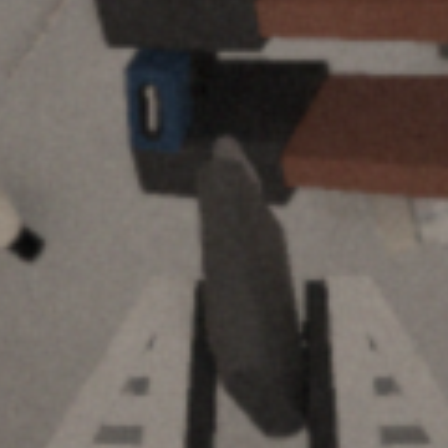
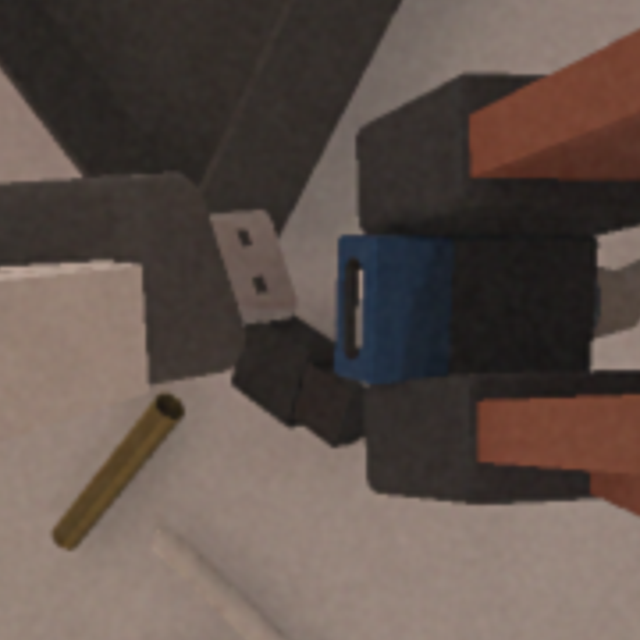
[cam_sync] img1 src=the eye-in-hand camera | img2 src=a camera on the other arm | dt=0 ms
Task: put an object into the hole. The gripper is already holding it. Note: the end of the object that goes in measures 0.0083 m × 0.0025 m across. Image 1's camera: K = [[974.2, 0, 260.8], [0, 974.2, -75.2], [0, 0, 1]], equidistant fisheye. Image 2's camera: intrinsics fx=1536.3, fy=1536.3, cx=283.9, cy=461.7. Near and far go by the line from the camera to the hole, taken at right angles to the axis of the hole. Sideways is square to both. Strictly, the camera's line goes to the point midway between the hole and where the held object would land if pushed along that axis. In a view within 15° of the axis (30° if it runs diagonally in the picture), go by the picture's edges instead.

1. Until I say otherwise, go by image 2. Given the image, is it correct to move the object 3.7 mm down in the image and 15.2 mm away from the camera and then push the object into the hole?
No. Tilt the object's tail end 5 deg up in the image and 16 deg away from the camera, pivoting on its tip. Turn it 24 deg clockwise, as seen from its tail end. Then make that move, and slide it straight in.
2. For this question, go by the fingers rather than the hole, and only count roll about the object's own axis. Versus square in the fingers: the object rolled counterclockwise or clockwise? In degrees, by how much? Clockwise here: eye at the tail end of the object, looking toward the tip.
Counterclockwise, 24 deg
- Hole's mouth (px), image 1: (150, 113)
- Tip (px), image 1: (236, 162)
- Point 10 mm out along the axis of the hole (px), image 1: (126, 156)
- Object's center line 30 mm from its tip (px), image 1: (261, 374)
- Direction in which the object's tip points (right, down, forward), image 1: [-0.09, -0.43, 0.90]
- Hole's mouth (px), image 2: (352, 308)
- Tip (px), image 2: (275, 263)
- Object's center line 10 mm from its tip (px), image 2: (169, 276)
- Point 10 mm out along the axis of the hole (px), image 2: (248, 311)
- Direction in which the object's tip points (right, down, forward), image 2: [0.73, -0.17, 0.66]
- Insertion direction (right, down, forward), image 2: [0.89, -0.07, 0.44]
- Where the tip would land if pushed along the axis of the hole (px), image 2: (446, 261)
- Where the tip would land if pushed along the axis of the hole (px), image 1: (262, 93)
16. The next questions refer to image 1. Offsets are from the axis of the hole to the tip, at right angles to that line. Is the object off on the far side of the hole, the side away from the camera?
No
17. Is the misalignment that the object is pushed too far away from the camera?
No
